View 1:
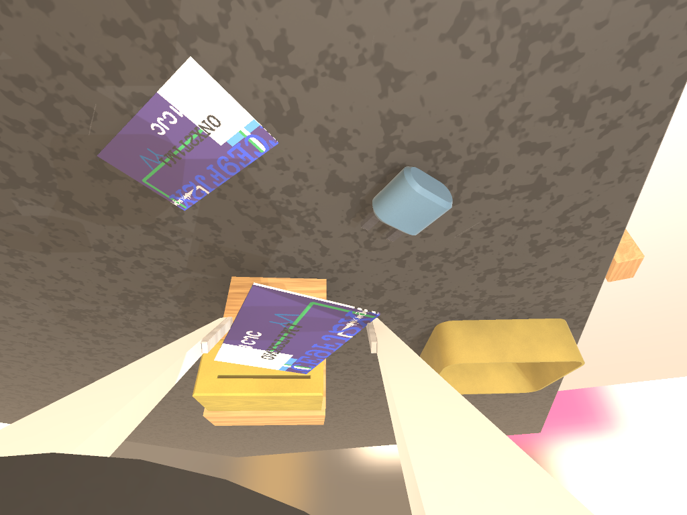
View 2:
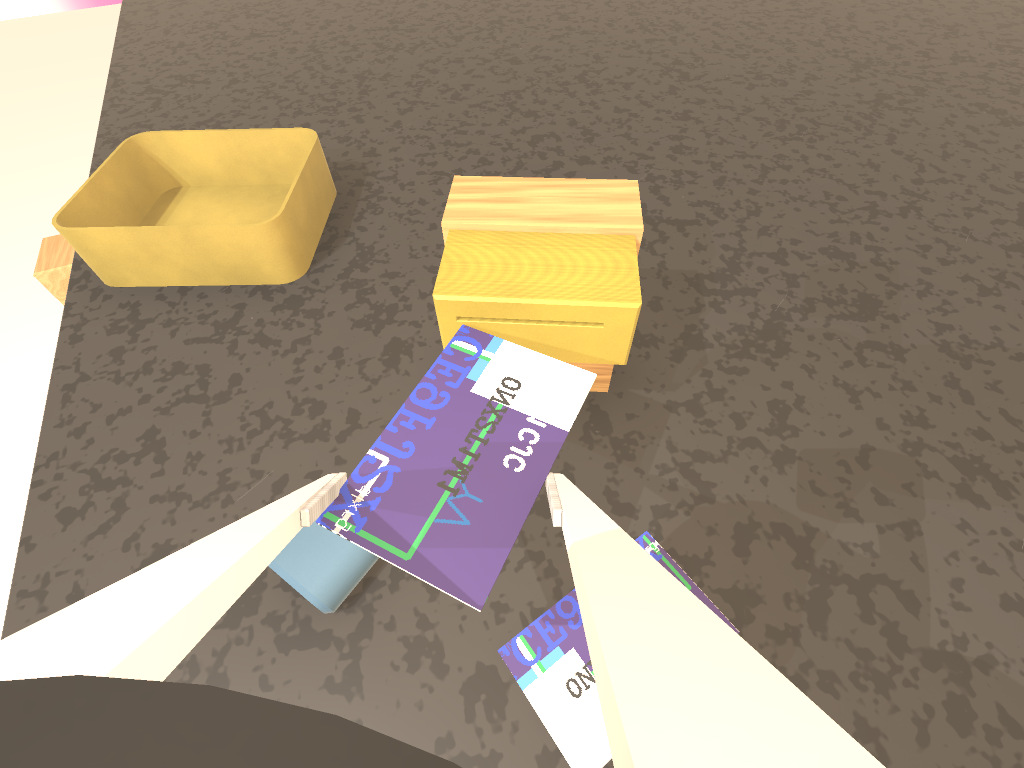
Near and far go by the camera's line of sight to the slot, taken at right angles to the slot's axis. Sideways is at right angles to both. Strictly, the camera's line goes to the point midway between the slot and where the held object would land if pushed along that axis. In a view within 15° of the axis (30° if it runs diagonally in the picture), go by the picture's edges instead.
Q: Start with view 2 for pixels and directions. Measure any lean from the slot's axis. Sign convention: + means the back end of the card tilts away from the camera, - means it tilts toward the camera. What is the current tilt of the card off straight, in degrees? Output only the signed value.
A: +2

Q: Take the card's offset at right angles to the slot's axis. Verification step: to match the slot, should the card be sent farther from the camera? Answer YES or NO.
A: NO

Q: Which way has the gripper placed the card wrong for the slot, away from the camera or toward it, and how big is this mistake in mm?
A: Away from the camera, 1.9 mm.

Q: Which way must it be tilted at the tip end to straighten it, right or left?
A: left
